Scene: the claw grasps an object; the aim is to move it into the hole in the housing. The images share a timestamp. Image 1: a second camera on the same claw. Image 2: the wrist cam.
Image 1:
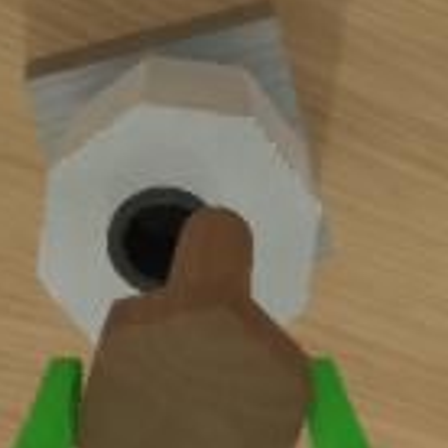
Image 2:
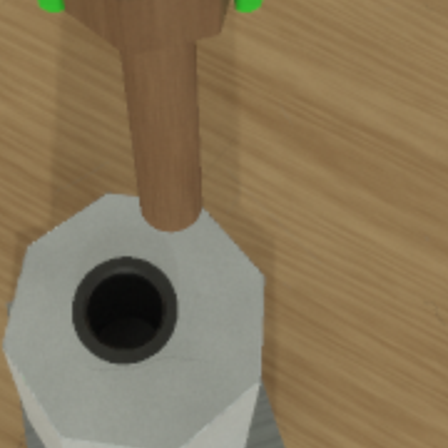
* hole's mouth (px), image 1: (164, 243)
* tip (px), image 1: (216, 241)
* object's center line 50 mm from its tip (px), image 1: (200, 349)
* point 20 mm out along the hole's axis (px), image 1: (160, 281)
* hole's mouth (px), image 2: (124, 307)
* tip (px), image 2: (171, 204)
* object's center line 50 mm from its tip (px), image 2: (156, 36)
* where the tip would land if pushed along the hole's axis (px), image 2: (170, 262)
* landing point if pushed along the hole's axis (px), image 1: (215, 194)
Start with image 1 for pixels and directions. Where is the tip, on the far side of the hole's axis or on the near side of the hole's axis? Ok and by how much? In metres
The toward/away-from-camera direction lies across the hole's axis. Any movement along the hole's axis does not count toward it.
near side, 0.0108 m
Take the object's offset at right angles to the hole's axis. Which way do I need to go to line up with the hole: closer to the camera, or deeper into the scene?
Deeper into the scene.
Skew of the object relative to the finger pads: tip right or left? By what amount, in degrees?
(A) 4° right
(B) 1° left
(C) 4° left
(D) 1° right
A
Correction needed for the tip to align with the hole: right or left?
left
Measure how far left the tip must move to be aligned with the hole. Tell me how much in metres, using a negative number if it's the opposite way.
0.0099
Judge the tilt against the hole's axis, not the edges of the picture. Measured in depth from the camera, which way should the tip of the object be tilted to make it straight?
Toward the camera
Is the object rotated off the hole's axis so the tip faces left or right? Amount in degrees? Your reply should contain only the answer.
right, 3°
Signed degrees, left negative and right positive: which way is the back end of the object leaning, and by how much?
-3°
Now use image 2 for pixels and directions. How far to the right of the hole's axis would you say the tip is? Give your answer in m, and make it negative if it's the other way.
0.0105
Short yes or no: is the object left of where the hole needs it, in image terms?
No
